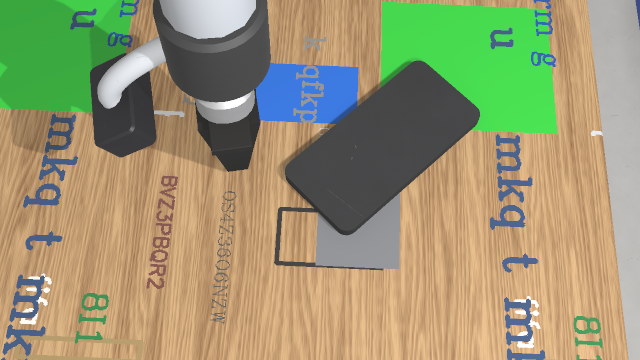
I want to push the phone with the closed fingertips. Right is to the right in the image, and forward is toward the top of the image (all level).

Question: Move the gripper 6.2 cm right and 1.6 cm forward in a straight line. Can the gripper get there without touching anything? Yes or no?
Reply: No
